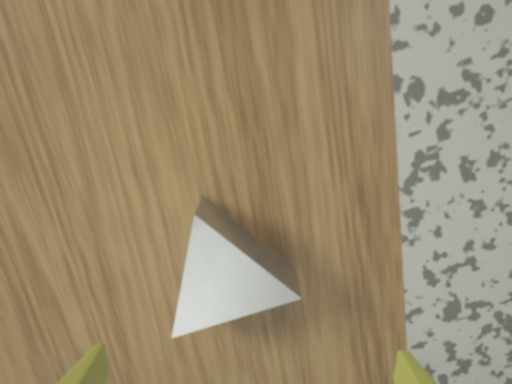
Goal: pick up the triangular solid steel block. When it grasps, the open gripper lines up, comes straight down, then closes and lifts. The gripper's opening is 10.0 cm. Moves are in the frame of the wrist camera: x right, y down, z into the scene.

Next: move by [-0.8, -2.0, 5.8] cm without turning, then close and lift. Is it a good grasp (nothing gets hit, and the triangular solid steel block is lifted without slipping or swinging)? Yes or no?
Yes

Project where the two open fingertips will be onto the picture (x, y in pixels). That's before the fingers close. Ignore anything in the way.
[136, 267] and [338, 272]
